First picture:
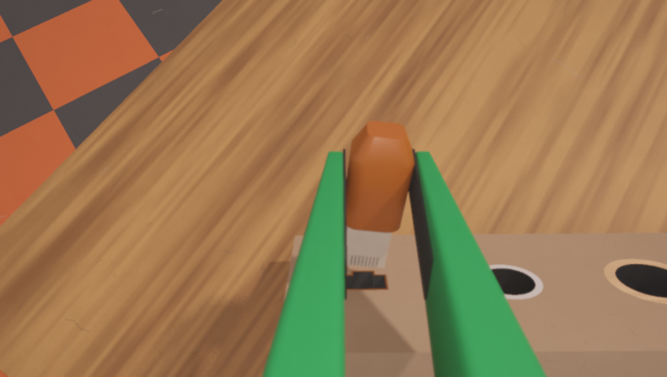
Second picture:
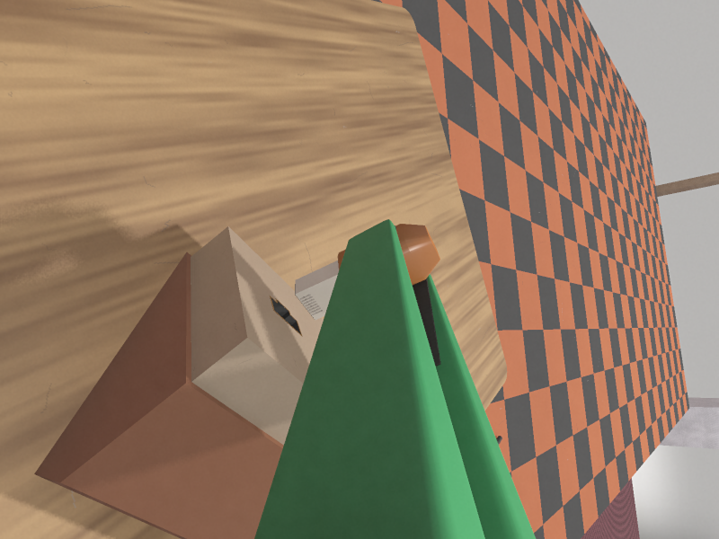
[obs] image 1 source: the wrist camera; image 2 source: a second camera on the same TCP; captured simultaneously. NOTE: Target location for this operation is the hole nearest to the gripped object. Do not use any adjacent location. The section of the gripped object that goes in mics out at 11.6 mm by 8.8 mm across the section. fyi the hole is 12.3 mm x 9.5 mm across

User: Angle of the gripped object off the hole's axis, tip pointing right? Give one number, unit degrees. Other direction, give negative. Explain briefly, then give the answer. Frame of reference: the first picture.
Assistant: Tip at (362, 259)
30 mm back along its center line: (379, 169)
If it were straight, that would be at (363, 156)
The difference has a component of 15.5 px right
At about 3.96 px/mm, that's 15.5 / 3.96 = 3.9 mm
Its tail end leans asin(3.9 / 30) = 7° that way, so its tip points left
Answer: -7
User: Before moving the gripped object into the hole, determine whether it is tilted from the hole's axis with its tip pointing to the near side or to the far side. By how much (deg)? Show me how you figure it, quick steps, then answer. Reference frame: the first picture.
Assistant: If it were straight, the gripped object would be seen about 62° from end-on
It's seen about 49° from end-on
Its tail end leans 62 - 49 = 13° to the near side, so its tip points to the far side
Answer: 13 degrees to the far side
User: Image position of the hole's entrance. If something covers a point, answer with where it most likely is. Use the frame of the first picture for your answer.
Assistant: (363, 282)
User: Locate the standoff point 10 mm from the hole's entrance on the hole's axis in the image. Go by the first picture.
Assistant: (363, 250)
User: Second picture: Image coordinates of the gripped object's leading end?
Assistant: (304, 300)
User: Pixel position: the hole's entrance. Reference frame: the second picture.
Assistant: (285, 316)
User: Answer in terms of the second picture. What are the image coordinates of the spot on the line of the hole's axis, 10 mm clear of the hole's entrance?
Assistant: (312, 295)
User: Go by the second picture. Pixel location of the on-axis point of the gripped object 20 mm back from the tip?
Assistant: (365, 273)
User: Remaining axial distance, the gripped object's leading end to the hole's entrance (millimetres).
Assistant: 7.4 mm
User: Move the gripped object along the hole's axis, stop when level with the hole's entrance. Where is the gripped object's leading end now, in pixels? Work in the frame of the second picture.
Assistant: (285, 315)
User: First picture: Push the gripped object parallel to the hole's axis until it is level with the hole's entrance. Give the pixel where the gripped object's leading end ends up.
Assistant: (362, 282)
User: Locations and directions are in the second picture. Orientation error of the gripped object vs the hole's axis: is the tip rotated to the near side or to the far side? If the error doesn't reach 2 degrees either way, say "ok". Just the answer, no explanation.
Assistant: far side
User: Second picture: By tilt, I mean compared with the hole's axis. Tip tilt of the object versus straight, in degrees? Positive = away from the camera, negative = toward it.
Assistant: +8°
